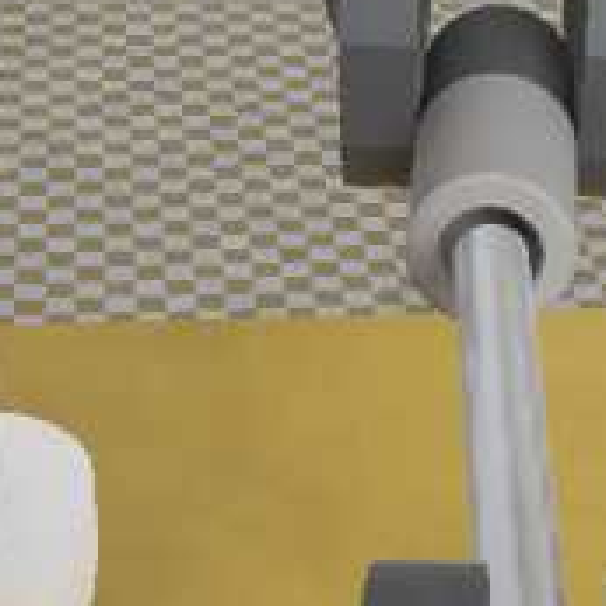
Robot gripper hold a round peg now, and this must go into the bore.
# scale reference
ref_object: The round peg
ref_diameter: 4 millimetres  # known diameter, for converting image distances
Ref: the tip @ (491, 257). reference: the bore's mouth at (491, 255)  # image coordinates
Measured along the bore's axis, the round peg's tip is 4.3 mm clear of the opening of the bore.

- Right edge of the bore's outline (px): (542, 258)
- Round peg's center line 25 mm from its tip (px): (516, 548)
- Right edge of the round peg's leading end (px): (528, 257)
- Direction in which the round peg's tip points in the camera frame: [-0.09, -0.66, 0.75]
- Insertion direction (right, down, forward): [-0.02, -0.61, 0.79]
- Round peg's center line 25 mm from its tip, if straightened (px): (478, 521)
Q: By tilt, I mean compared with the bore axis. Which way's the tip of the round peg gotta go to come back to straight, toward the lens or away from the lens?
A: Away
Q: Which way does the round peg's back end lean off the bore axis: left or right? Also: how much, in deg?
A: Right, 4 degrees
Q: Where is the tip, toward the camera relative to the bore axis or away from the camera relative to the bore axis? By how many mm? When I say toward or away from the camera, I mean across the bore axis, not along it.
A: Toward, 2.2 mm
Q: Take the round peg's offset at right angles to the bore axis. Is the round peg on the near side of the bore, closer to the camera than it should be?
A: Yes
